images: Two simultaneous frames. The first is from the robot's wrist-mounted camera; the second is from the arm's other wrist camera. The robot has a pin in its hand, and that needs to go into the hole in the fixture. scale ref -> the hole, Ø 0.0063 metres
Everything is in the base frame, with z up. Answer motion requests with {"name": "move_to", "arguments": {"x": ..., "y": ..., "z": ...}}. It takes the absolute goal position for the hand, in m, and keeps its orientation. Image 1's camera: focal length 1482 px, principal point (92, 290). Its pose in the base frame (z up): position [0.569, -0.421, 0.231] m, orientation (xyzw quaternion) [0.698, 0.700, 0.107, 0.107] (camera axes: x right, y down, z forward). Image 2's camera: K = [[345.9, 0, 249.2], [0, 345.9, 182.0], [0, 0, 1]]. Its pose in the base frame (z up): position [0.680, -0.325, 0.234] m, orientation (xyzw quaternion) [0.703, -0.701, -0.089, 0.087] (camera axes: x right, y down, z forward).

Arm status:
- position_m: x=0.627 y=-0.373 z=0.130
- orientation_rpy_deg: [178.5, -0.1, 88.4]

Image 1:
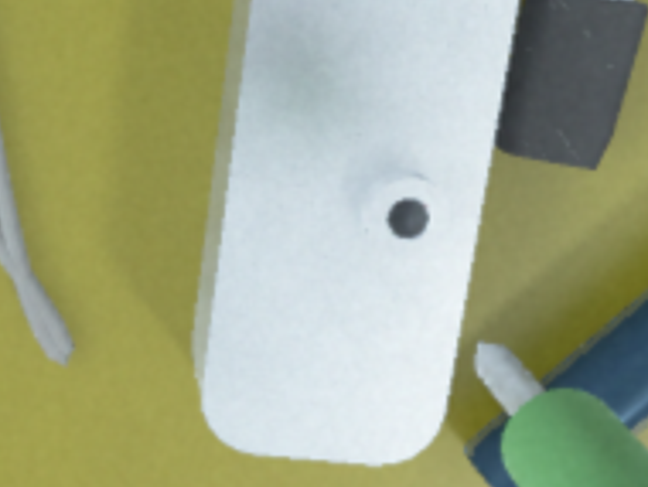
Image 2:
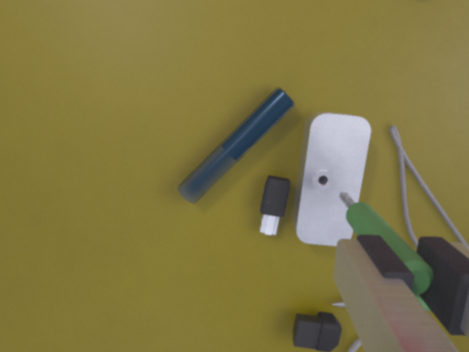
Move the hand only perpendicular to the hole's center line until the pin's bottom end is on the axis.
{"name": "move_to", "arguments": {"x": 0.623, "y": -0.373, "z": 0.130}}
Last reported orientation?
[178.5, -0.1, 88.4]
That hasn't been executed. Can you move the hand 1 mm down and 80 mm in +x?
{"name": "move_to", "arguments": {"x": 0.707, "y": -0.373, "z": 0.129}}
